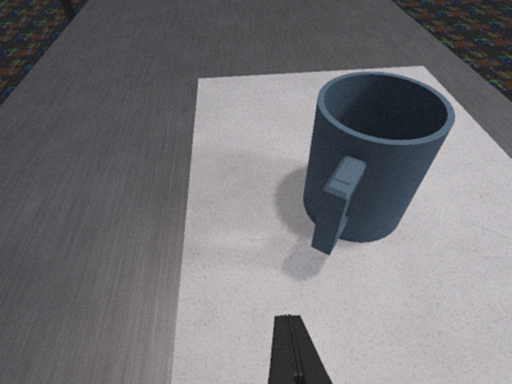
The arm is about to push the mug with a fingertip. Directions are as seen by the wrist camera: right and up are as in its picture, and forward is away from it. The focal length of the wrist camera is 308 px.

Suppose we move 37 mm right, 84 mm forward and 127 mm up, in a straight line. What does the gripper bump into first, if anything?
The mug
